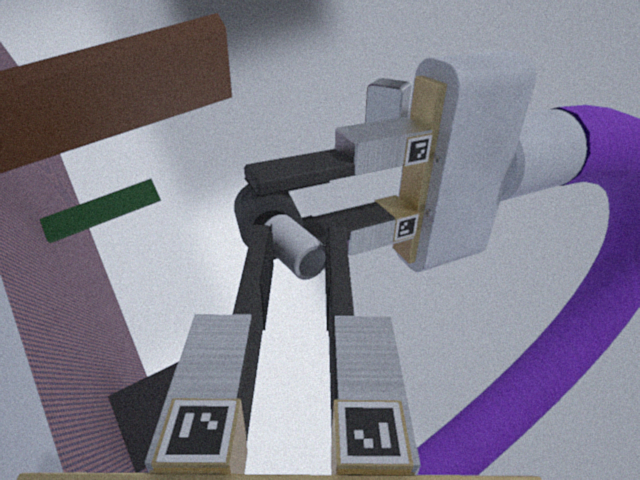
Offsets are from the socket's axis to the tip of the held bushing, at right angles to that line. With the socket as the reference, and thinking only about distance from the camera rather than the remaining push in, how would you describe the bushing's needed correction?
Further from the camera

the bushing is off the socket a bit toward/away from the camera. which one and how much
toward, 6.1 mm

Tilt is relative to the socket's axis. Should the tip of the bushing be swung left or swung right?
It should be swung right.

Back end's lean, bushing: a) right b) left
a
